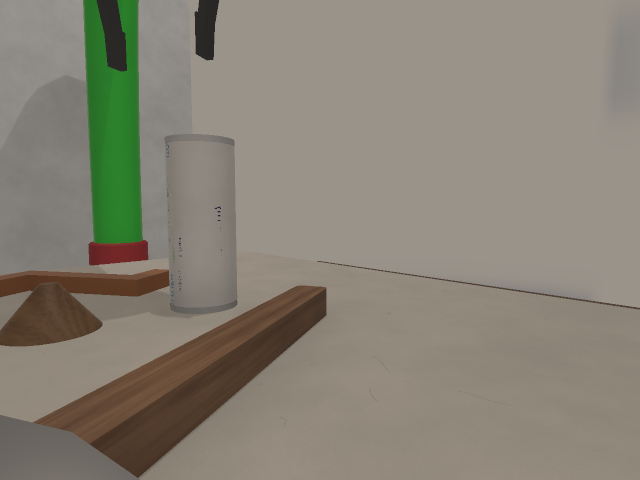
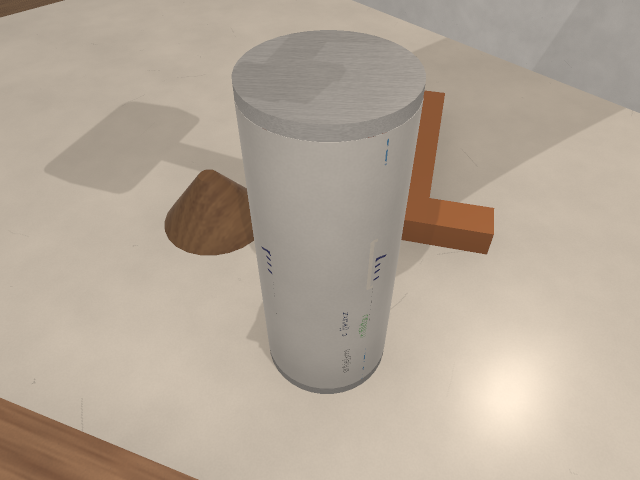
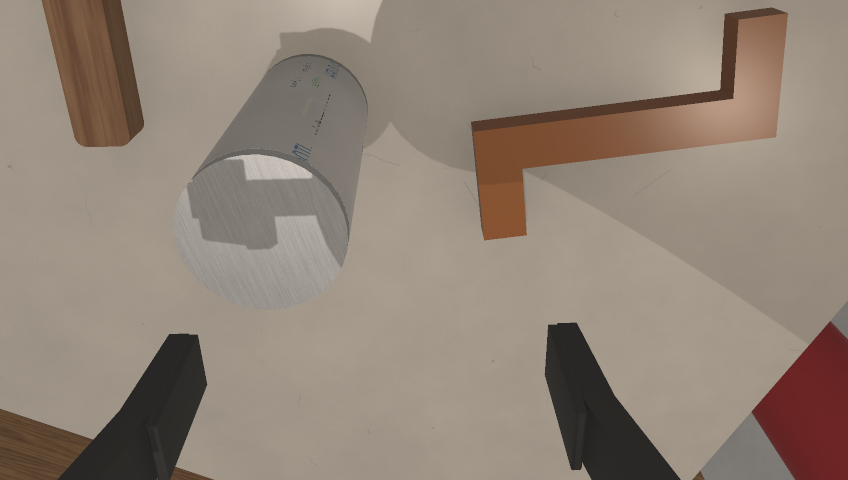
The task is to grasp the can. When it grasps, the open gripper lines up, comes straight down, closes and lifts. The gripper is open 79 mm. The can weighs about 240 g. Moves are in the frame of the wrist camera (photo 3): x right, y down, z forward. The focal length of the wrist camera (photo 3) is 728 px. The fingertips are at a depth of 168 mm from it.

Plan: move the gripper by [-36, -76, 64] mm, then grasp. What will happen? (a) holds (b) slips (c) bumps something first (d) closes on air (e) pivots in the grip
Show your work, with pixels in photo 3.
Open fingertips: [149, 86] and [398, 80]
Their height above the table: 105 mm
Way in: clear.
Between the pads: nothing. They close 6 mm to the side of it.
Answer: d

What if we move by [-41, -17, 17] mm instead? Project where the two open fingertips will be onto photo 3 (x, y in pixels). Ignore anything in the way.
[60, 280] and [373, 271]

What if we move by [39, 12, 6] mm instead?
[375, 405] and [704, 395]

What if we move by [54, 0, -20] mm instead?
[437, 375] and [825, 364]

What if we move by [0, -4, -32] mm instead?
[151, 365] and [574, 353]
